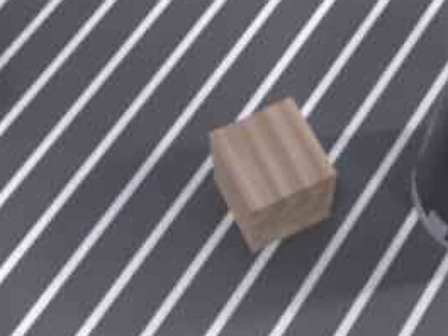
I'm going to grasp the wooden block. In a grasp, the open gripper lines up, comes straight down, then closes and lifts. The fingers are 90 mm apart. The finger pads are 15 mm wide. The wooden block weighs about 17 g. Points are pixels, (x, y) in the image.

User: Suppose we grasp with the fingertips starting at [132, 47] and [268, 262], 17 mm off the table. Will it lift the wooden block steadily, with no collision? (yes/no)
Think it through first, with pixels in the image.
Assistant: Way in: clear.
The fingers overlap it by 17 mm from their tips.
They meet a corner or a slope.
That's too steep for friction to hold.
Answer: no
